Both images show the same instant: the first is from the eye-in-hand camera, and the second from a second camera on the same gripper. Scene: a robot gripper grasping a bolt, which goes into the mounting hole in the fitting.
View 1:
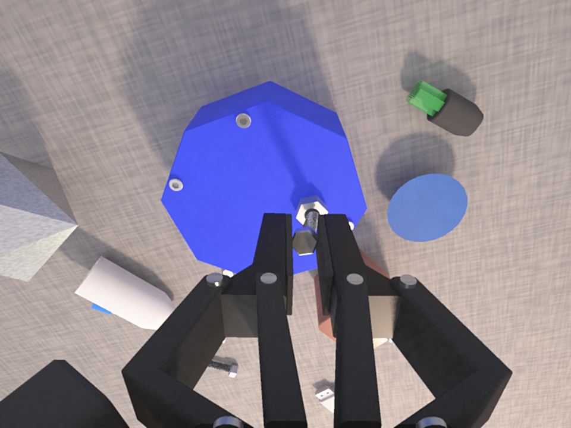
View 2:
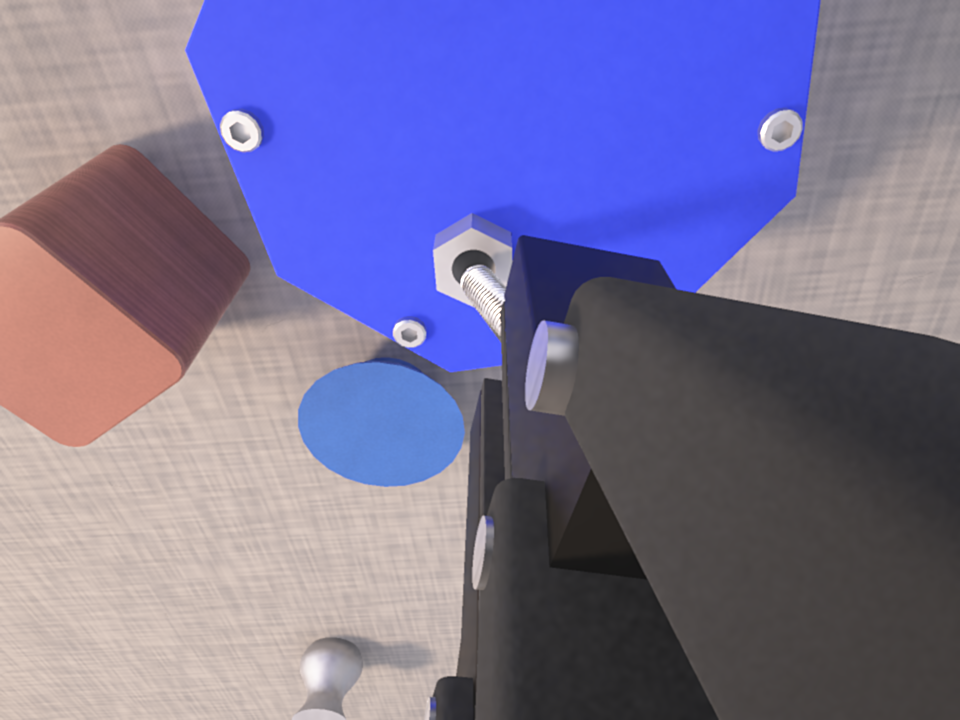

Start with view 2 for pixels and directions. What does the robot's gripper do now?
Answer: Swing the bolt's tail end 18 degrees left and 7 degrees farther from the camera, pivoting on its tip. Move the bolt 1 mm left. Then push it straight in.

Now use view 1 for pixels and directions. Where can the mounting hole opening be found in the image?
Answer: (312, 215)

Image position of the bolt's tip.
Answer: (313, 217)

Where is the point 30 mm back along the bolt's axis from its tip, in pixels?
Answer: (306, 236)

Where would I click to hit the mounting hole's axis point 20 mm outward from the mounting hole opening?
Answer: (314, 239)

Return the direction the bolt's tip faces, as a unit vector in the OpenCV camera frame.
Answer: [0.15, -0.24, 0.96]

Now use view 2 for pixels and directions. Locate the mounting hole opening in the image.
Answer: (473, 269)

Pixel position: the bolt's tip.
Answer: (476, 280)

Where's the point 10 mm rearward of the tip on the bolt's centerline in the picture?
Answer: (496, 304)

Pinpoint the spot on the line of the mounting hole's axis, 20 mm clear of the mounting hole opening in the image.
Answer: (471, 334)

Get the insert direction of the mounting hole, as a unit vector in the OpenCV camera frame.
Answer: [0.00, -0.59, 0.81]

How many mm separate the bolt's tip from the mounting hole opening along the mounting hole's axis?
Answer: 3 mm

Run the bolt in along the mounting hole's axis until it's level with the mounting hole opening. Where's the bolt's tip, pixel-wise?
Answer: (477, 272)

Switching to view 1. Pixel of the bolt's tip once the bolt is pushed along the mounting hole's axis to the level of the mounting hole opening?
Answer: (312, 213)
